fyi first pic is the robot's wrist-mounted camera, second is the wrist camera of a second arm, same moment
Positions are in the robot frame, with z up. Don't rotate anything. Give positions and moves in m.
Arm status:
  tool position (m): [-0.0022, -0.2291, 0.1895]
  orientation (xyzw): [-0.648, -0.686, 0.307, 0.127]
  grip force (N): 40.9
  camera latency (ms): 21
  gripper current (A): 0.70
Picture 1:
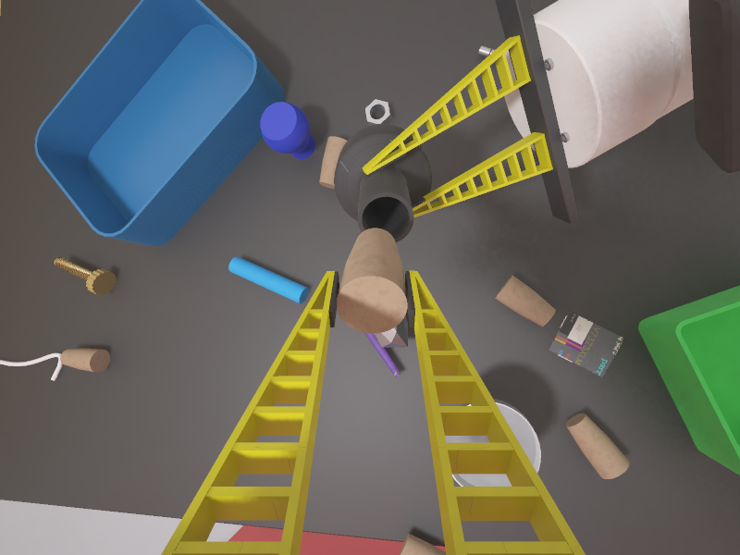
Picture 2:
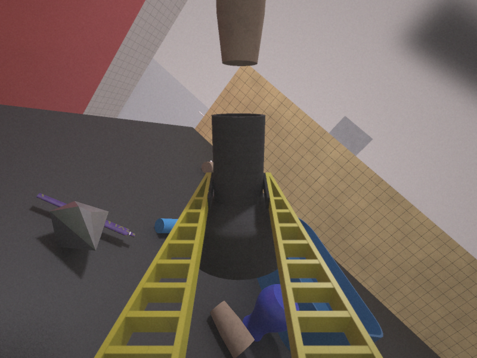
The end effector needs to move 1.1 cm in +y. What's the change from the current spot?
[0.0000, 0.0110, 0.0000]
